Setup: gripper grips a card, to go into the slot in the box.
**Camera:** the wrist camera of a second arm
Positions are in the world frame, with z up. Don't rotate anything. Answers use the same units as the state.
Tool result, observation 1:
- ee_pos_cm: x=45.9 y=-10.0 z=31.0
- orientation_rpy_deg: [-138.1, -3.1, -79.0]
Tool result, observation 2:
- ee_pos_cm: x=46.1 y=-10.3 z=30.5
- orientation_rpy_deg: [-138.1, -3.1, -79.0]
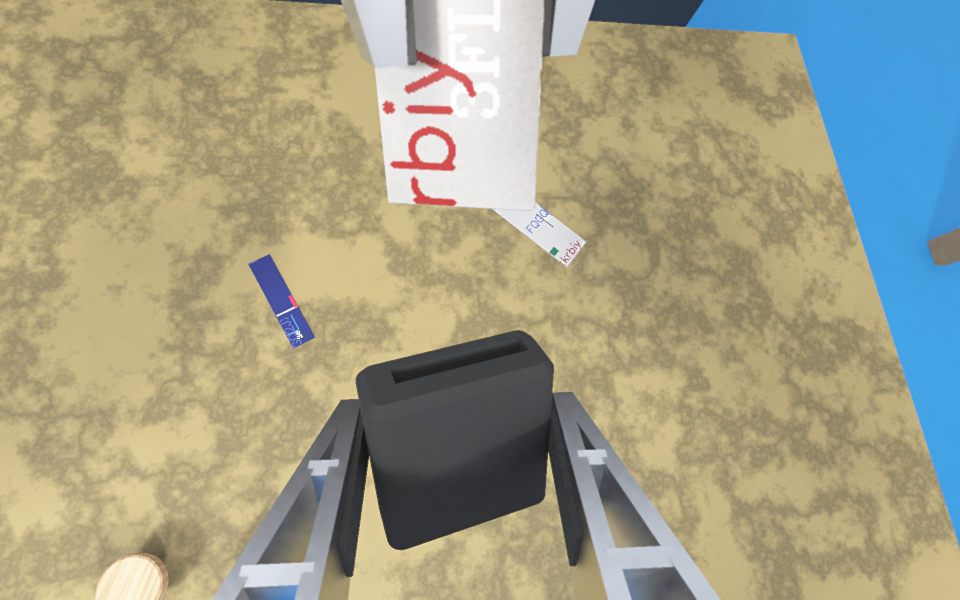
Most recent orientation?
[-138.1, -3.1, -79.0]
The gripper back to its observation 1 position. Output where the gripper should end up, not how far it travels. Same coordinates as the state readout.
x=45.9 y=-10.0 z=31.0
